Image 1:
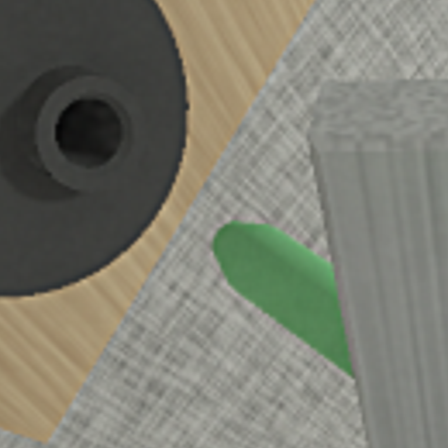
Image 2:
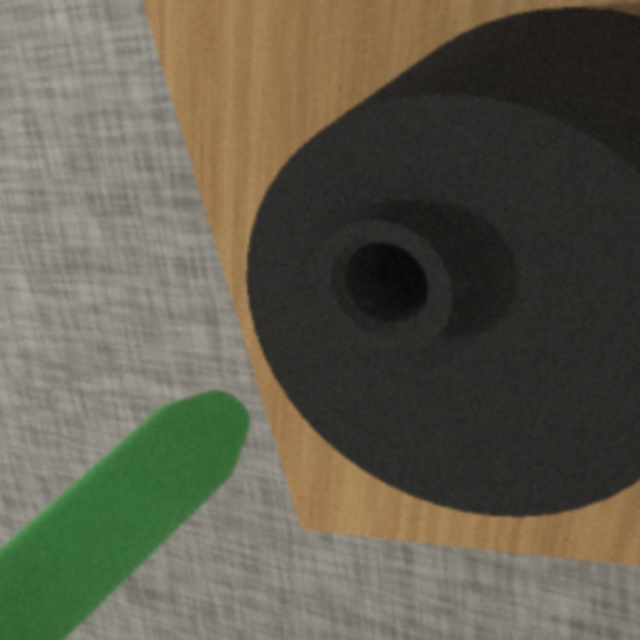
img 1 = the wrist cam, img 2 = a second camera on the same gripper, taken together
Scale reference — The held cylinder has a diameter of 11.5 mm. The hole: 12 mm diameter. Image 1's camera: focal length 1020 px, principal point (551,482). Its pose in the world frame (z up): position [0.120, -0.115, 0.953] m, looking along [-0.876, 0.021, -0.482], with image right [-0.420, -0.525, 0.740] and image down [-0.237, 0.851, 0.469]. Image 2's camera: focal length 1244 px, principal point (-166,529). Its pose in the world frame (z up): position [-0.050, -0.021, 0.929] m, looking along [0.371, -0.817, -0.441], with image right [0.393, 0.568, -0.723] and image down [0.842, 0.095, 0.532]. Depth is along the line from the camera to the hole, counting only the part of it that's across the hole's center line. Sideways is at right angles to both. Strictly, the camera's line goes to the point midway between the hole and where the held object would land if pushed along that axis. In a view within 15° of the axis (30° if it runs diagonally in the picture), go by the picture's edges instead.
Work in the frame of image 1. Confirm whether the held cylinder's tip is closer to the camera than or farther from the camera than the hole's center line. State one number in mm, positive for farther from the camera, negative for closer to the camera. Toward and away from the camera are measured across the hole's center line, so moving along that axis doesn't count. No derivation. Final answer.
2.5
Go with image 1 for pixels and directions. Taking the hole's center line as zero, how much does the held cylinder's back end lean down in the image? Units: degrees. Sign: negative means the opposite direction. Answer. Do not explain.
3
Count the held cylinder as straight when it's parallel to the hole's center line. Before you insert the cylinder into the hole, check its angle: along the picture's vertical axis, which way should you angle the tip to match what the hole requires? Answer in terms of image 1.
Down
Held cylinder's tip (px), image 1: (232,242)
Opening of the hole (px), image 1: (93,135)
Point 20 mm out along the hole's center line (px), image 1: (158,173)
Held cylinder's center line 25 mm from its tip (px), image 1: (329,311)
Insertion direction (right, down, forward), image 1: [-0.74, -0.47, 0.48]
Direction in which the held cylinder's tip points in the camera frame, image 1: [-0.71, -0.51, 0.49]
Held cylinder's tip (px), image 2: (223,415)
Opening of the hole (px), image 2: (380,287)
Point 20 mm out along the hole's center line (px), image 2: (298,356)
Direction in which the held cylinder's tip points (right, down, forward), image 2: [0.69, -0.55, 0.47]
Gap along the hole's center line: 40.2 mm
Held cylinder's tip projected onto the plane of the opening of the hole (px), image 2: (399,267)
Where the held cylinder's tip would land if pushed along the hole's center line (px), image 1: (95,160)
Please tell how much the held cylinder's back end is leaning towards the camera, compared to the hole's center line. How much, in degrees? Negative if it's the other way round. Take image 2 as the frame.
2
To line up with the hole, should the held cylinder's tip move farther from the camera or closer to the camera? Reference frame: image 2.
Farther
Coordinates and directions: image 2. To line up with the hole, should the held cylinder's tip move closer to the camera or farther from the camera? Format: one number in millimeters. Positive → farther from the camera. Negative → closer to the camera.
4.3
